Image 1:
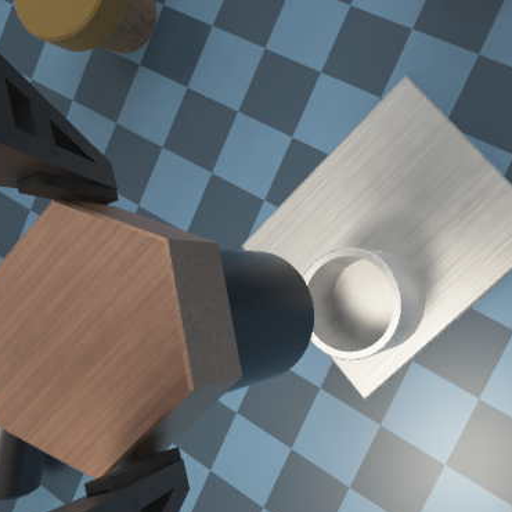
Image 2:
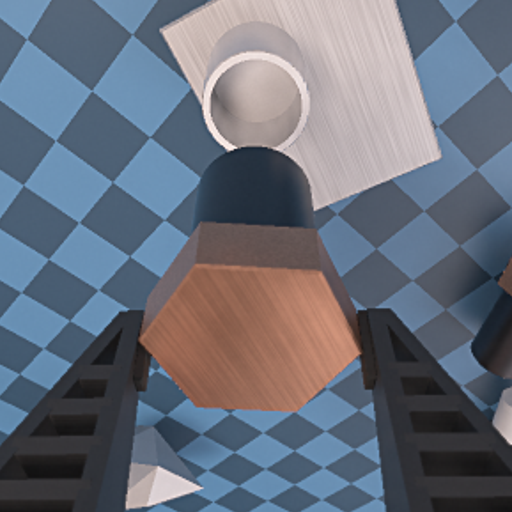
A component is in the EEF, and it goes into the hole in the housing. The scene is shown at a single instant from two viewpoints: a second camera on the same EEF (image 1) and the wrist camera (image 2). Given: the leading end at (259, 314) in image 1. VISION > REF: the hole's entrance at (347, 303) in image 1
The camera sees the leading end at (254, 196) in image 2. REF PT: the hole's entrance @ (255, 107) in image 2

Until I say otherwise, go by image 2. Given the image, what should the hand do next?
It's lined up and straight, so guide it straight in.
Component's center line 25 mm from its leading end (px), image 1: (196, 322)
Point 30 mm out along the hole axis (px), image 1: (307, 308)
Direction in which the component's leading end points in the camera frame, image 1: [0.34, 0.02, 0.94]
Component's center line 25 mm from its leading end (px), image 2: (253, 253)
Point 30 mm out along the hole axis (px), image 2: (255, 151)
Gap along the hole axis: 55.5 mm
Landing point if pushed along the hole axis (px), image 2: (255, 107)
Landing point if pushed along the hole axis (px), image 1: (347, 304)
